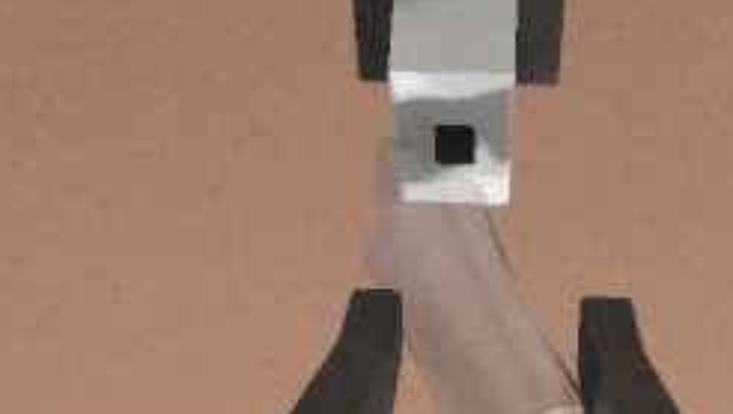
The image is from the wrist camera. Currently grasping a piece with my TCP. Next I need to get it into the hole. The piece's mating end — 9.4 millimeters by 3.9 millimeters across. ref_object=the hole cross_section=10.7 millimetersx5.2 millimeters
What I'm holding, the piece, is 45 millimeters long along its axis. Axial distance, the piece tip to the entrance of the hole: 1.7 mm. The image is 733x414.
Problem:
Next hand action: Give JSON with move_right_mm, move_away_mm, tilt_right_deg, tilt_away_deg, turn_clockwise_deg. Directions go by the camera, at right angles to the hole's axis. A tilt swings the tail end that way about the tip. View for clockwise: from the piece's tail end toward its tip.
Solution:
{"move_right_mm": 8.6, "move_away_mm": -1.3, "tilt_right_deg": -24, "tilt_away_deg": 8, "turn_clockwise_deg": -15}

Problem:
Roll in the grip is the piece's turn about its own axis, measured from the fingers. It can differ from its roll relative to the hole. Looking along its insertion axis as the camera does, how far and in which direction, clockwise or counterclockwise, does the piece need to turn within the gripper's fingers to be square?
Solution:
It needs to turn 14° counterclockwise in the fingers.

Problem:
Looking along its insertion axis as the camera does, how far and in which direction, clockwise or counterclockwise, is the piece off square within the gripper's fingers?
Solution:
It's 14° clockwise off square in the fingers.
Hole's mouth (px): (455, 145)
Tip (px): (388, 158)
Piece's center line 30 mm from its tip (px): (478, 350)
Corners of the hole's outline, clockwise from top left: (433, 124), (475, 125), (475, 165), (435, 164)
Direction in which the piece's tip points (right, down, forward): [-0.34, -0.78, 0.53]
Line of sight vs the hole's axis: 61°
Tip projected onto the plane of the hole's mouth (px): (388, 146)
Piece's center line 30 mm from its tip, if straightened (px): (372, 376)
